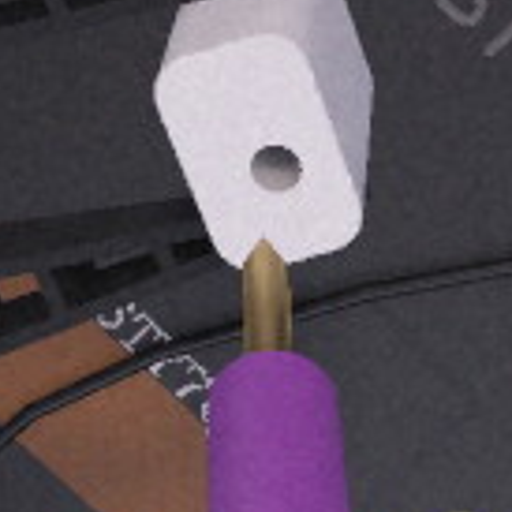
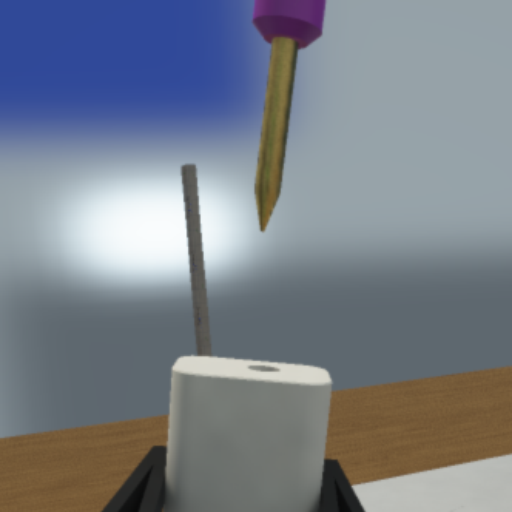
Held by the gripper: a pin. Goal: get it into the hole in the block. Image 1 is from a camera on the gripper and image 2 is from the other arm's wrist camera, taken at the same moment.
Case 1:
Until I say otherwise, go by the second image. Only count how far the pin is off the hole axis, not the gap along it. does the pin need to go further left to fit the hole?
no

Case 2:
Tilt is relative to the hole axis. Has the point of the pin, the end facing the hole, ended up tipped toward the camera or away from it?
Toward the camera

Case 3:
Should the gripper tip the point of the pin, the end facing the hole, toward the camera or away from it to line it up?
Away from it

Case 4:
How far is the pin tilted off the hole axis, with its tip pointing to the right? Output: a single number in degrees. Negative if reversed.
-2

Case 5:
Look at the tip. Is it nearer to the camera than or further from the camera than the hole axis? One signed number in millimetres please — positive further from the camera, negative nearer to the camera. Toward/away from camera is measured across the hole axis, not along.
+1

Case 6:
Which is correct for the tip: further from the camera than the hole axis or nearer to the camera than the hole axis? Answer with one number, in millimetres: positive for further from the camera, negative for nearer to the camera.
+1
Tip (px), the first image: (263, 239)
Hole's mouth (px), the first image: (276, 168)
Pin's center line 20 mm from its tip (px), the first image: (268, 341)
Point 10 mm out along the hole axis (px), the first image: (269, 209)
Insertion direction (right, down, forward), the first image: [-0.03, -0.55, 0.84]
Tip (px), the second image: (262, 231)
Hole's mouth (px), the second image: (263, 368)
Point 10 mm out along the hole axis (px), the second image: (269, 308)
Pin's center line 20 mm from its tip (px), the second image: (278, 102)
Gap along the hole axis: 22 mm
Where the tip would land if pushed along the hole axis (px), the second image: (251, 366)
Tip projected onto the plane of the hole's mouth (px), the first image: (278, 148)

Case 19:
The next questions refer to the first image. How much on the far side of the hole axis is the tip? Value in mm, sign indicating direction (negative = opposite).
-2

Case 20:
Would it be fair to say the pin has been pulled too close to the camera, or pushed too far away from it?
pulled
